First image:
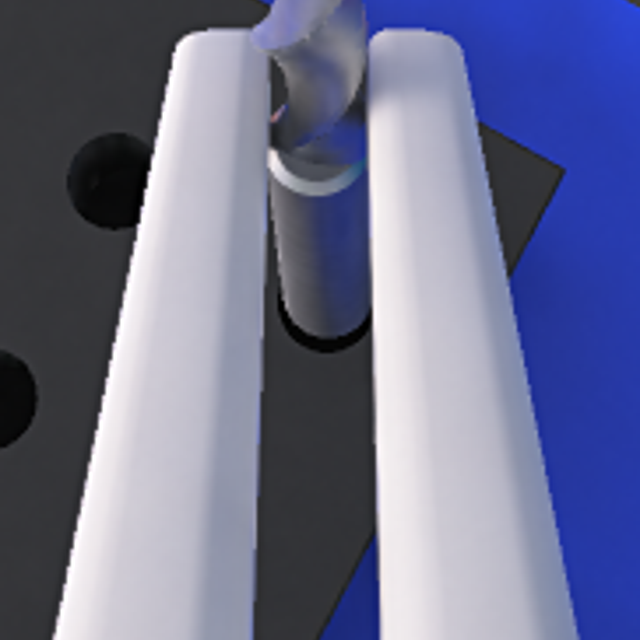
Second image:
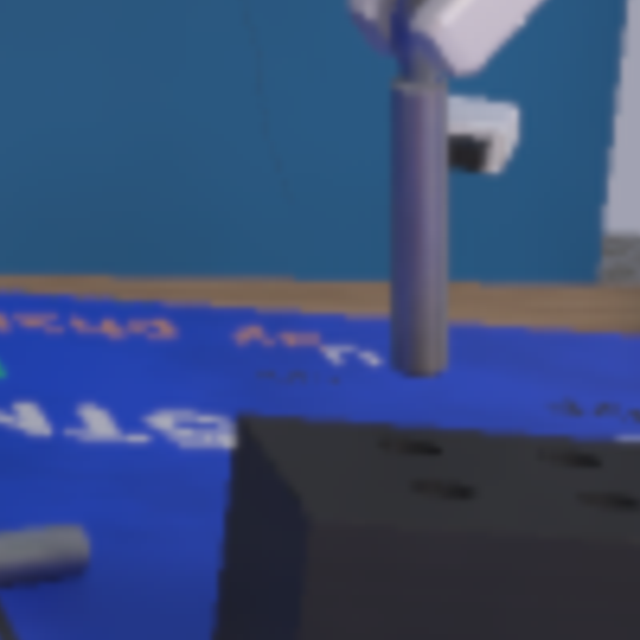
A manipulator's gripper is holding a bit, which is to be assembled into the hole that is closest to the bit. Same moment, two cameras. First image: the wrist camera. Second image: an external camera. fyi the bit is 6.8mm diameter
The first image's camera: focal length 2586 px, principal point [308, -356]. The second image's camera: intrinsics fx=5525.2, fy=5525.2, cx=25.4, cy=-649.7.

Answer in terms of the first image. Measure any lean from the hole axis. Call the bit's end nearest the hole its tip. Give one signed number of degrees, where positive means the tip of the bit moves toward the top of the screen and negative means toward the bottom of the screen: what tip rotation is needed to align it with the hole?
10
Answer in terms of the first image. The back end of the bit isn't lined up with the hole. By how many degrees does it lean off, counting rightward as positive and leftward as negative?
-2°
